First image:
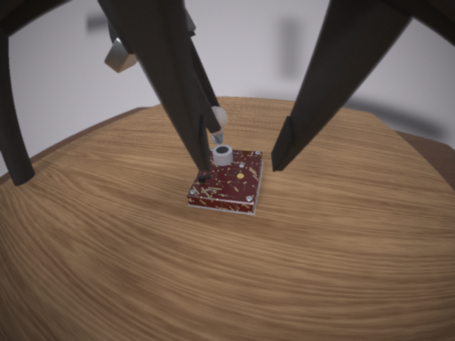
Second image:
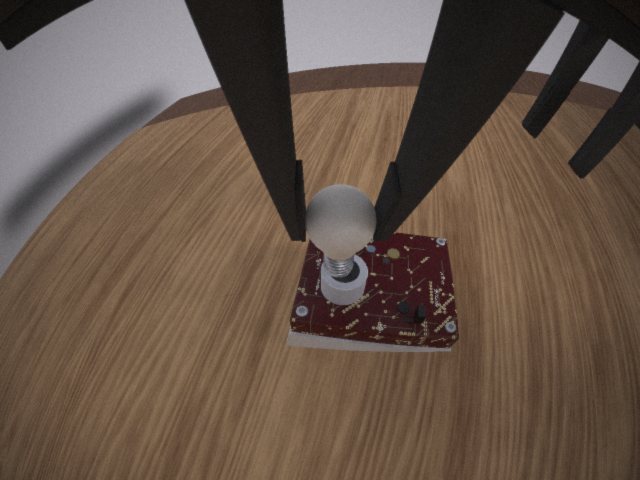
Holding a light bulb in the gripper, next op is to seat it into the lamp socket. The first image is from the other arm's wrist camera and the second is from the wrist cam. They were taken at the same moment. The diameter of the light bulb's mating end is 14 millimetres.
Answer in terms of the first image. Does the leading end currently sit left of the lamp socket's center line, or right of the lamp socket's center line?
left

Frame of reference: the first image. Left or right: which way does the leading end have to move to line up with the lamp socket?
right

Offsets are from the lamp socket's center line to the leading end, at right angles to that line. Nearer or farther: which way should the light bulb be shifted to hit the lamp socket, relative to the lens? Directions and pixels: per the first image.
Nearer

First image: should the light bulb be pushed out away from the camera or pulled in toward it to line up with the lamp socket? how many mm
pulled in toward the camera, 4.3 mm

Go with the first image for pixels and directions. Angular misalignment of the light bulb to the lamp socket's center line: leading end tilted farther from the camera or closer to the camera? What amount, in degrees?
closer, 1.3°

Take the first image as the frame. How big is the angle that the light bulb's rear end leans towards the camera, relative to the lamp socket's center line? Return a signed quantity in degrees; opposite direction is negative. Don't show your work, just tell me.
-1.3
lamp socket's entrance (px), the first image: (222, 149)
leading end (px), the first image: (218, 141)
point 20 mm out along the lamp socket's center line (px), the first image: (220, 135)
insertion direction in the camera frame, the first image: [0.07, 0.76, 0.65]
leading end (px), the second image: (338, 265)
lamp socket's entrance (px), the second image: (344, 269)
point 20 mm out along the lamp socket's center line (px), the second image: (347, 243)
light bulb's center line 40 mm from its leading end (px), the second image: (341, 202)
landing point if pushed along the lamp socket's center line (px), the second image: (337, 276)
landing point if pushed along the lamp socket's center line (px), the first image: (219, 148)

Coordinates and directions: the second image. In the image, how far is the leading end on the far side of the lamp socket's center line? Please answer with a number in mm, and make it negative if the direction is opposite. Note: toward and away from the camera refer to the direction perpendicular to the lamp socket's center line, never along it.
-4.7

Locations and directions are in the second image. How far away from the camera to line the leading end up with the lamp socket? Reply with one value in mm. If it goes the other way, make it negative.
+4.7
